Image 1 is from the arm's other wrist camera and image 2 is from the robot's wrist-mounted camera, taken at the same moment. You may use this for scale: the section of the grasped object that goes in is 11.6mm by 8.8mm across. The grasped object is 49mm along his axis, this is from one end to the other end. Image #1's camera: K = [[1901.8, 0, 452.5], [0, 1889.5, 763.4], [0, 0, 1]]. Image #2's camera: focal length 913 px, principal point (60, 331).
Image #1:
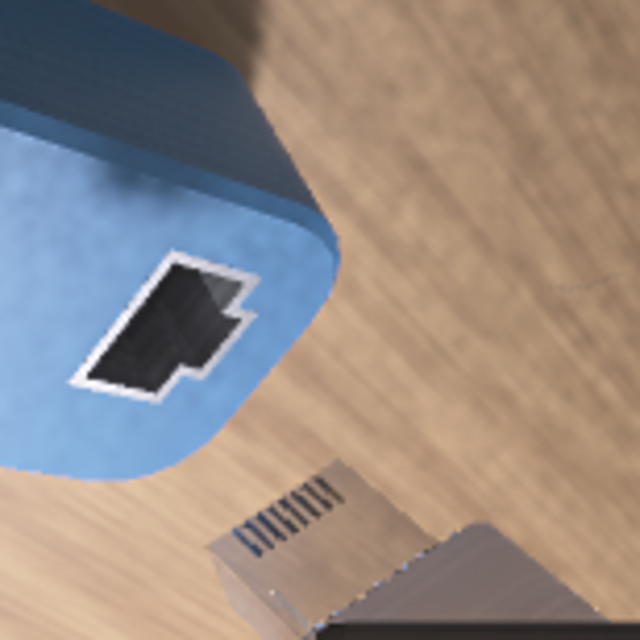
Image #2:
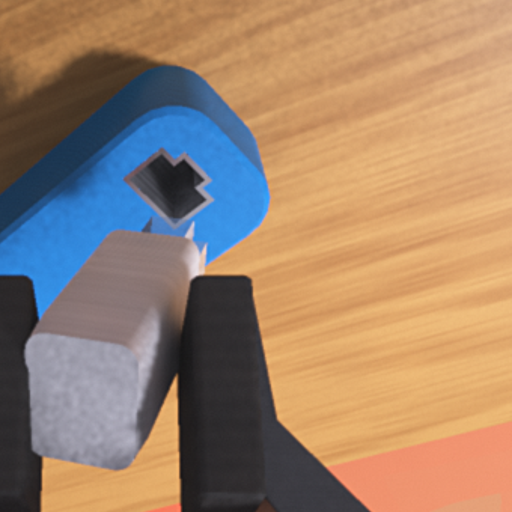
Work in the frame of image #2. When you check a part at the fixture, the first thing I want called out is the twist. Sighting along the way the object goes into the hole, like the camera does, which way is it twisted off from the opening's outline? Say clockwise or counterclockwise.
clockwise
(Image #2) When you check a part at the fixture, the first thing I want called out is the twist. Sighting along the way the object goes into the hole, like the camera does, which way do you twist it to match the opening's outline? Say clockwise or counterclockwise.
counterclockwise
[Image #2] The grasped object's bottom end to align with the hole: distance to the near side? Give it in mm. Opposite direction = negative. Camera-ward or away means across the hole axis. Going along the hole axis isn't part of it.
-1
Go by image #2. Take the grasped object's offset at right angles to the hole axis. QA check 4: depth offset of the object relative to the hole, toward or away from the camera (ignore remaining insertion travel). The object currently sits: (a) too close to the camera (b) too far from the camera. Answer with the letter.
a
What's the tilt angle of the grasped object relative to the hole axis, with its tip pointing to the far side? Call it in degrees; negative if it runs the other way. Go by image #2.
+14.6
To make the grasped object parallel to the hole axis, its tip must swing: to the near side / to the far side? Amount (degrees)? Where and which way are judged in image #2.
14.6 degrees to the near side
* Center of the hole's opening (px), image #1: (164, 330)
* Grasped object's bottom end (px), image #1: (283, 532)
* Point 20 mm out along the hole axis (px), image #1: (270, 530)
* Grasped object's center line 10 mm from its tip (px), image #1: (362, 604)
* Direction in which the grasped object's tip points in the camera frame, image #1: [-0.59, -0.57, 0.57]
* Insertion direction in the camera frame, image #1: [-0.44, -0.81, 0.38]
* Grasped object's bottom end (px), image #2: (171, 252)
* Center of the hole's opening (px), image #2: (168, 189)
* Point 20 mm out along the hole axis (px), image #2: (174, 252)
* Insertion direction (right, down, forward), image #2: [0.05, -0.62, 0.78]
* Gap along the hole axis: 21 mm
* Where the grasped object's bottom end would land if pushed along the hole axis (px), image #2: (165, 186)
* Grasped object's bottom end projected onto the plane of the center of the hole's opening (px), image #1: (171, 322)
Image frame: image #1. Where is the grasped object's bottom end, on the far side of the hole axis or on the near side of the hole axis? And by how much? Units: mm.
0 mm
